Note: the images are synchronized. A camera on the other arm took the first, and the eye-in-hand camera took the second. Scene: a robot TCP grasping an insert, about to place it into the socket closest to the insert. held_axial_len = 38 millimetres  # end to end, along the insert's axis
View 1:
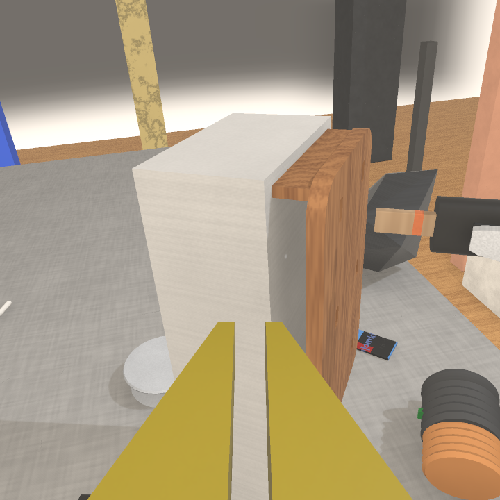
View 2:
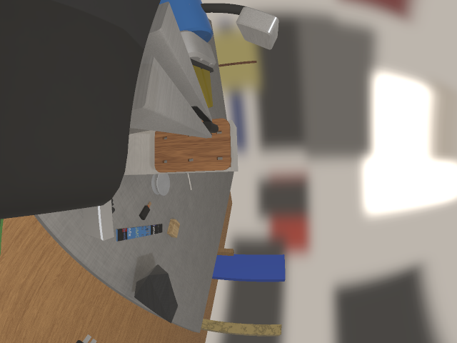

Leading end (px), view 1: (375, 219)
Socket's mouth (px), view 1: (341, 209)
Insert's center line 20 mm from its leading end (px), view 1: (460, 226)
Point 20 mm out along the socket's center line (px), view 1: (422, 218)
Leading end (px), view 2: (215, 130)
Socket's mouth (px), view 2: (218, 132)
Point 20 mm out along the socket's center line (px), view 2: (214, 128)
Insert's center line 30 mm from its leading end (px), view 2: (206, 127)
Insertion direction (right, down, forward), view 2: [0.20, -0.01, 0.98]
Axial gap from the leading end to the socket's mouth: 9 mm
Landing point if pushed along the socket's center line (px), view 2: (217, 131)
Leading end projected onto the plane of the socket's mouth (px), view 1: (340, 215)
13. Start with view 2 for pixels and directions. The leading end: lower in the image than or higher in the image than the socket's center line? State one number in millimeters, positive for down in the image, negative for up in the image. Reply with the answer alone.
-1
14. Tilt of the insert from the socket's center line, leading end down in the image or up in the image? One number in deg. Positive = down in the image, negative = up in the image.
-8
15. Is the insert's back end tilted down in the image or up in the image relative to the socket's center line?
Down
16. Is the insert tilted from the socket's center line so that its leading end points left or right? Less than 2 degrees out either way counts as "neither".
neither
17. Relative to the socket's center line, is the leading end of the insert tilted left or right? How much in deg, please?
Right, 1 degree
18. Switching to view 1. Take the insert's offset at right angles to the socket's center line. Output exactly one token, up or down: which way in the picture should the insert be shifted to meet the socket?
up
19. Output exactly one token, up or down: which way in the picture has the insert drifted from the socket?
down
